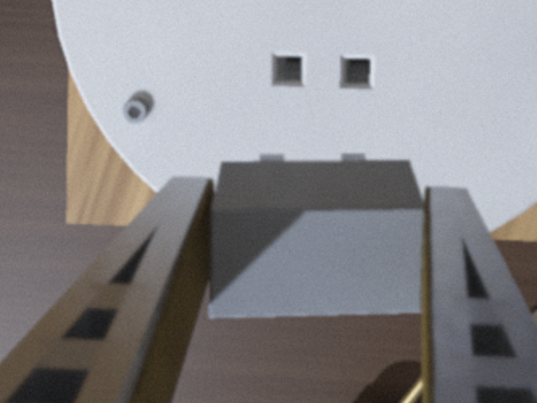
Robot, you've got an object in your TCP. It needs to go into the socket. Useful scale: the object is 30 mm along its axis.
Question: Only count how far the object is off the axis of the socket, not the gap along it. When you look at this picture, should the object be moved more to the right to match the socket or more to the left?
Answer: left
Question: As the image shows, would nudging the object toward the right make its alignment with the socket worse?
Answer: Yes
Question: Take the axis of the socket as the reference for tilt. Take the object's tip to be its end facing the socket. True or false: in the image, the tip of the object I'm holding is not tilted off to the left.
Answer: False
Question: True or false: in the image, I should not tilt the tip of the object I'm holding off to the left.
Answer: True
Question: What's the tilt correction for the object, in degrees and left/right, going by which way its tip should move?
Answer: 7.1° right
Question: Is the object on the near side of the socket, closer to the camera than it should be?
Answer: No
